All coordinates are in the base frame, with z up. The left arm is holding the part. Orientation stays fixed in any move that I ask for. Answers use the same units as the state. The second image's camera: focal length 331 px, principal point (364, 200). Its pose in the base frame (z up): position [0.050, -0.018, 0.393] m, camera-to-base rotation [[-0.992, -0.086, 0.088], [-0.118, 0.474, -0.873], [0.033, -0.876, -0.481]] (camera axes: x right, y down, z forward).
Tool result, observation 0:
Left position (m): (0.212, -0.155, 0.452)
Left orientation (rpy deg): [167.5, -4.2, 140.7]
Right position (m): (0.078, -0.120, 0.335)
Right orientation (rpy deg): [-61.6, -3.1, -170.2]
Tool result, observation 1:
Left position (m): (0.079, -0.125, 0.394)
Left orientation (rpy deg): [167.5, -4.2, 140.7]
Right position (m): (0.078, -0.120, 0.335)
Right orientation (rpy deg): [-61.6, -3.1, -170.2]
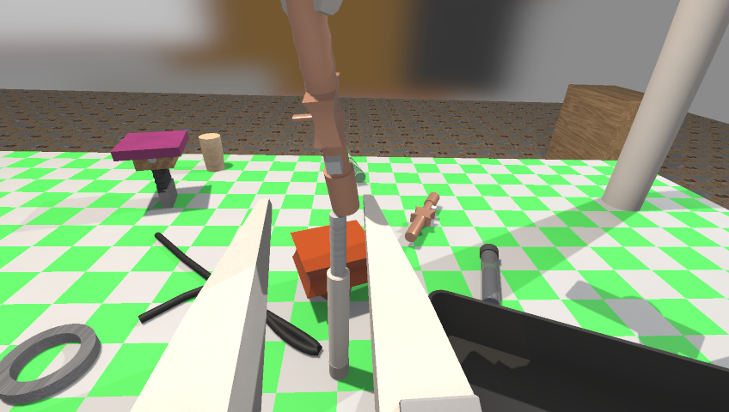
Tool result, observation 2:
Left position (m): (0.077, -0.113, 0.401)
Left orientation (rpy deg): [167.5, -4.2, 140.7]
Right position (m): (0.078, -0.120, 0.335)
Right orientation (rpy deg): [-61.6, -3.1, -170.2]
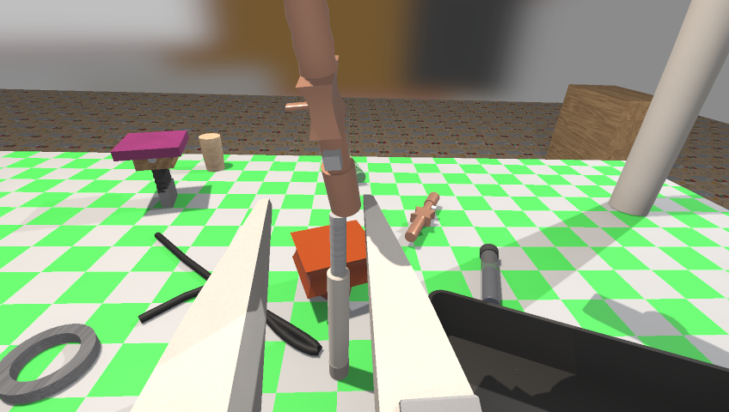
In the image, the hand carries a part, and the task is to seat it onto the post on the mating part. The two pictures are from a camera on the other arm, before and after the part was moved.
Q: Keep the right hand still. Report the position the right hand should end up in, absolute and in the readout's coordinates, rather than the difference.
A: (0.078, -0.120, 0.335)
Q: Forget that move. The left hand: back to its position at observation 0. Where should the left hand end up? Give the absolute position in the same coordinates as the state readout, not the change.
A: (0.212, -0.155, 0.452)
